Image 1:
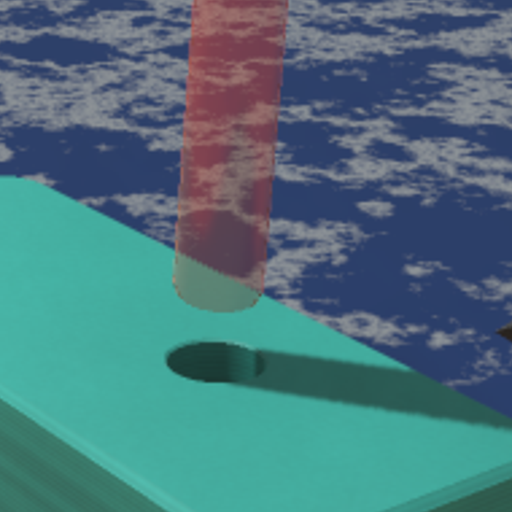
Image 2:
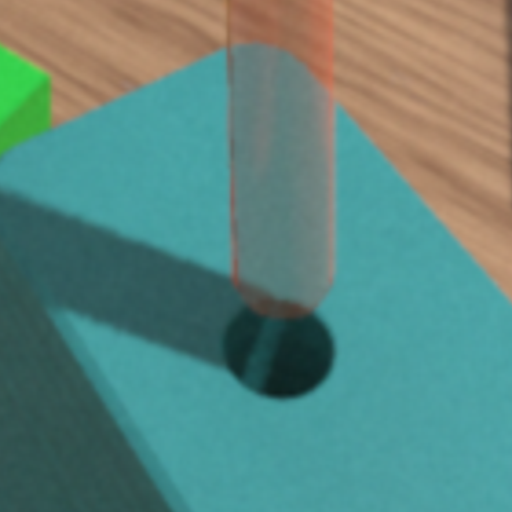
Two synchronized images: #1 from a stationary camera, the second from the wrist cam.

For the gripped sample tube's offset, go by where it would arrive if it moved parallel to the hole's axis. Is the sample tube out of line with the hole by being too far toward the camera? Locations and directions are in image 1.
Yes
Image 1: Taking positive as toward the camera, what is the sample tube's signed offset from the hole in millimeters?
+0.7 mm
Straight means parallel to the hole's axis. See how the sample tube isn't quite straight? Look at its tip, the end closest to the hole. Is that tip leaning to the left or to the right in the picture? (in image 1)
Left
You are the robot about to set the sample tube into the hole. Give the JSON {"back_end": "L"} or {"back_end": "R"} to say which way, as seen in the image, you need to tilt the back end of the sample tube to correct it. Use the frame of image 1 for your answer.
{"back_end": "L"}
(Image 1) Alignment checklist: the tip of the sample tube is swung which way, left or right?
left
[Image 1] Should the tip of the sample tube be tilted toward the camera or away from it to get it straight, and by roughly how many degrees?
Toward the camera, 3°
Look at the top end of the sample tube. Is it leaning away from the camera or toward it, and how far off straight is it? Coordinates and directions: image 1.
Toward the camera, 3 degrees
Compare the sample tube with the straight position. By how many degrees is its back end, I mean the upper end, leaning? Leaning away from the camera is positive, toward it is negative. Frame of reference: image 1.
-3°
